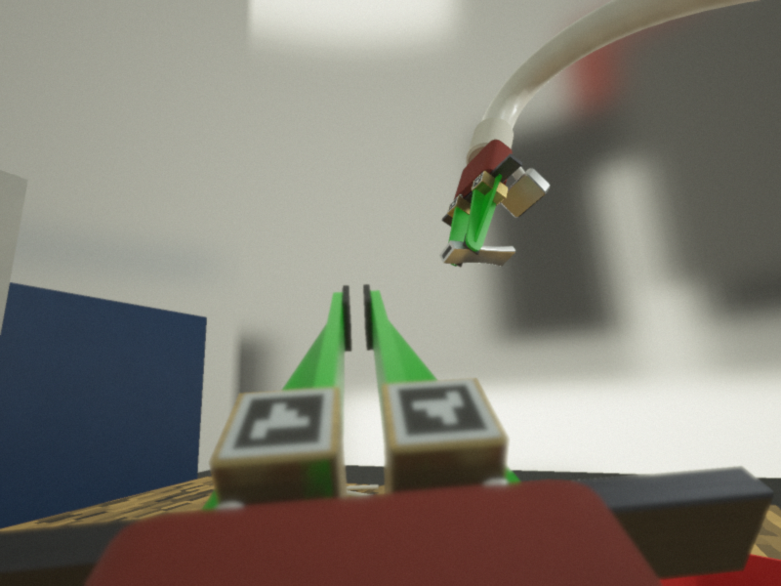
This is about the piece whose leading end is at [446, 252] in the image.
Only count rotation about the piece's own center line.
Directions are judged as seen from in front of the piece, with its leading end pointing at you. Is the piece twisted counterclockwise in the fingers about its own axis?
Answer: yes

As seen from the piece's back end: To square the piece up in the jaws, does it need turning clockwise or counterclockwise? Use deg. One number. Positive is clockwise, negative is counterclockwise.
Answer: -13

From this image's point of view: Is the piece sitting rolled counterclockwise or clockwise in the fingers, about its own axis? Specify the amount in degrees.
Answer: 13° counterclockwise

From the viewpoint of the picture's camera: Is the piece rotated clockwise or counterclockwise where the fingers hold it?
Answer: counterclockwise
